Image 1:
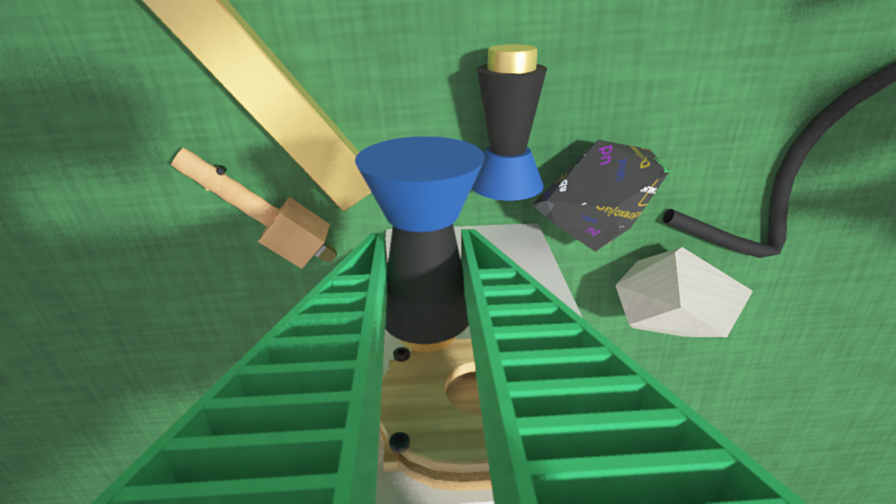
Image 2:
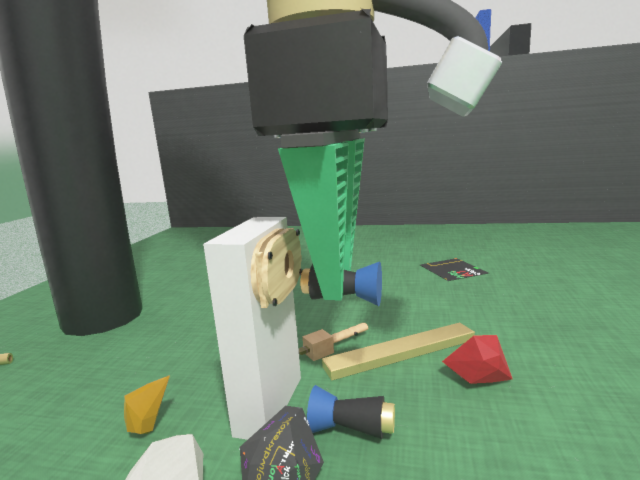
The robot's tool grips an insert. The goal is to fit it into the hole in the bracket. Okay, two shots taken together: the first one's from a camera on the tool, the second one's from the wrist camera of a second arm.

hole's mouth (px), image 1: (479,387)
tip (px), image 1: (427,332)
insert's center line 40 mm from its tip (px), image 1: (421,186)
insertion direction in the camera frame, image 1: [0.01, 0.86, 0.52]
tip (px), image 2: (304,280)
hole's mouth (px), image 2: (289,263)
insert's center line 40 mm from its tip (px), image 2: (368,283)
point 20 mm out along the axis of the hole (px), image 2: (322,264)
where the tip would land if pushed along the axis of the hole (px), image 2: (297,280)
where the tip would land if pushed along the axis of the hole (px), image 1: (428,345)

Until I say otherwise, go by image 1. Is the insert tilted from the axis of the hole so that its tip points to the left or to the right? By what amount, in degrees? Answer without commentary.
0 degrees

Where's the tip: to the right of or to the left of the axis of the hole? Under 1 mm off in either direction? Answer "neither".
left

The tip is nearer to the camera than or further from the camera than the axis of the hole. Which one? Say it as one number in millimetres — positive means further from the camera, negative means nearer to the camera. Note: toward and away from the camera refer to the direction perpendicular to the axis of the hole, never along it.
14.3

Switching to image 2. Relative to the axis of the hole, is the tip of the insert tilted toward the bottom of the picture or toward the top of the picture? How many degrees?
0 degrees
